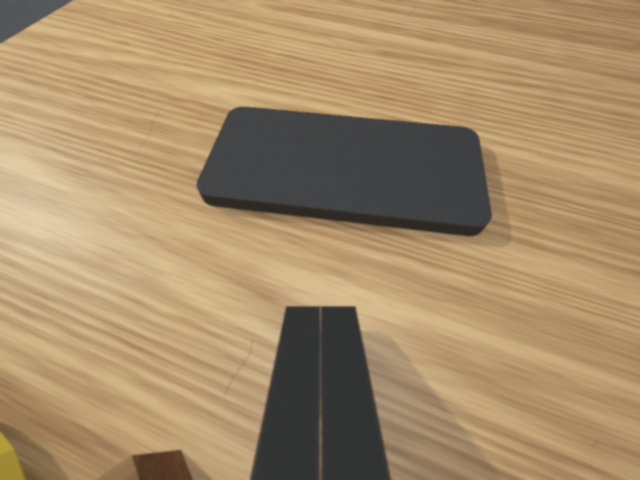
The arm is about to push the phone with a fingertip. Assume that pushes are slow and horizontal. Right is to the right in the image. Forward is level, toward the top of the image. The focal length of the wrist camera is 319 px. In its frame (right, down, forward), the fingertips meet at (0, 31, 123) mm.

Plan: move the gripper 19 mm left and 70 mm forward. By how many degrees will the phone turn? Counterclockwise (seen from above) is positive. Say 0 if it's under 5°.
-16

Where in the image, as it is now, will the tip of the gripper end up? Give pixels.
(282, 181)
